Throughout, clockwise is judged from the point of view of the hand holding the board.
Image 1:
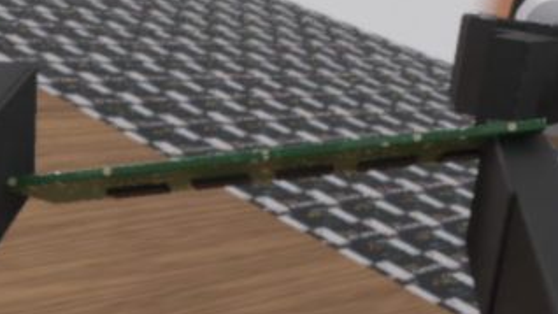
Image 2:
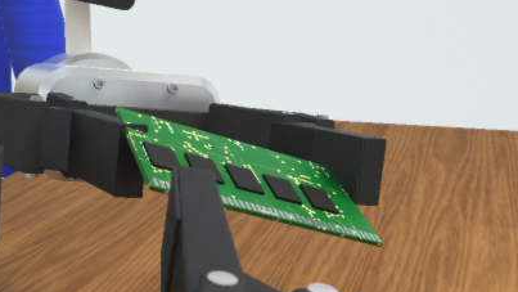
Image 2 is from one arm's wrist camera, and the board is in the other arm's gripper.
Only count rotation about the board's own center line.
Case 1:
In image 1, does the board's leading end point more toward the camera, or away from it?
Away
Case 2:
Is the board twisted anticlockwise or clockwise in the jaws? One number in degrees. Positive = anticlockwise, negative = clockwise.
13
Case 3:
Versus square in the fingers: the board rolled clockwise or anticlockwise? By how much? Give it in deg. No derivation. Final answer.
Anticlockwise, 13°
